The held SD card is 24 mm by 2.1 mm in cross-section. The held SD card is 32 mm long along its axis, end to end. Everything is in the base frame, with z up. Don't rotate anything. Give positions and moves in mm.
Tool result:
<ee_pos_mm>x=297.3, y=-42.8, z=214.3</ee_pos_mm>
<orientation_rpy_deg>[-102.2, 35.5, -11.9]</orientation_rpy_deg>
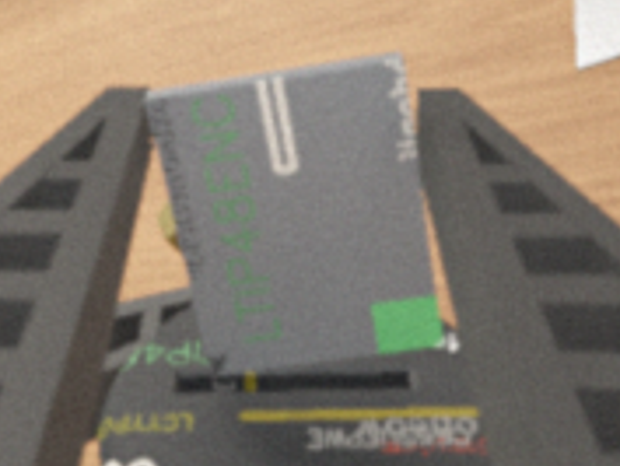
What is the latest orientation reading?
[-102.2, 35.5, -11.9]
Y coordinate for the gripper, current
-42.8 mm
